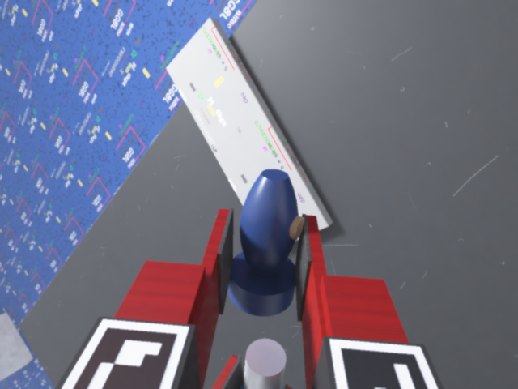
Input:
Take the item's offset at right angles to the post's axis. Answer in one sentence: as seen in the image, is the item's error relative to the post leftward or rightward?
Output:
Its error is leftward.
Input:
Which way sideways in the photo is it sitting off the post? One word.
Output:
left
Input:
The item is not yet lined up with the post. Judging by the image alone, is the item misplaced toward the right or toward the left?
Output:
Toward the left
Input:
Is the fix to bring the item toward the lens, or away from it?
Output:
Toward the lens, 4 mm.
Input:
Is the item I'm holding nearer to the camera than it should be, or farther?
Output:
It's farther than it should be.
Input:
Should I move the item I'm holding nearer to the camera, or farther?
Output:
I should move it nearer.
